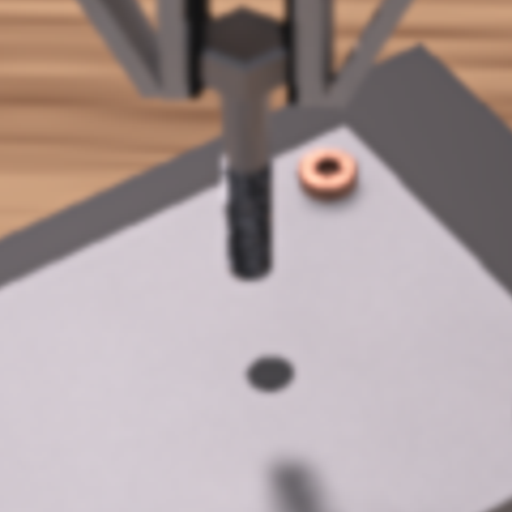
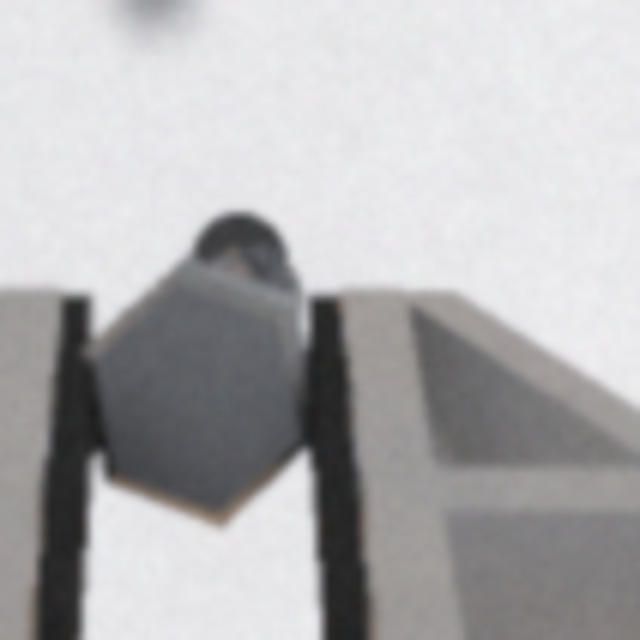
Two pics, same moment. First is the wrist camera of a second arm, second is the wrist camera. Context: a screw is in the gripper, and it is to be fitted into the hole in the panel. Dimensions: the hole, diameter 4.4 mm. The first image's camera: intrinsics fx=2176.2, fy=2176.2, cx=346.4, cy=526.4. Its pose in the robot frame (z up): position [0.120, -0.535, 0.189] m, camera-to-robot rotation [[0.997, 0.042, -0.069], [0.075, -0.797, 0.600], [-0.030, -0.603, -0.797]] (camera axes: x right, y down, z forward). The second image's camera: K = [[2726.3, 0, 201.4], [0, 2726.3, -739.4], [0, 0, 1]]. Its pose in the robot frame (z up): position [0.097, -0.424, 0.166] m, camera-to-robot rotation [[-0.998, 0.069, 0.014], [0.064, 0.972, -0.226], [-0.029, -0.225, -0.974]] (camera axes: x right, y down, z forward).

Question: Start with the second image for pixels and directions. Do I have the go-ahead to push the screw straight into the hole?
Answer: No. Swing the screw's tail end 3 deg to the right, pivoting on its leading end. Shift the screw 1 mm to the left and 1 mm toward the bottom of the picture. Then slide it straight in.
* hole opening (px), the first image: (270, 373)
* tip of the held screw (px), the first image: (250, 266)
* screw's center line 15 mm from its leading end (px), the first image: (246, 137)
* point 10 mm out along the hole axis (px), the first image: (263, 296)
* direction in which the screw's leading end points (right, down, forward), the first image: [-0.02, 0.57, 0.82]
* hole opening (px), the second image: (239, 264)
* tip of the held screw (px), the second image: (253, 298)
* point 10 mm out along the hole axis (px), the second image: (235, 298)
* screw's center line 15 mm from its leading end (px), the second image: (224, 349)
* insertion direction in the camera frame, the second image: [0.03, 0.22, 0.97]
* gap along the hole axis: 14 mm
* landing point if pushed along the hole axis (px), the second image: (257, 249)
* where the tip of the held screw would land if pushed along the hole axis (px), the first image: (260, 378)
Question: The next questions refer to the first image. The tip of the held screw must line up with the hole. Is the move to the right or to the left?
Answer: right
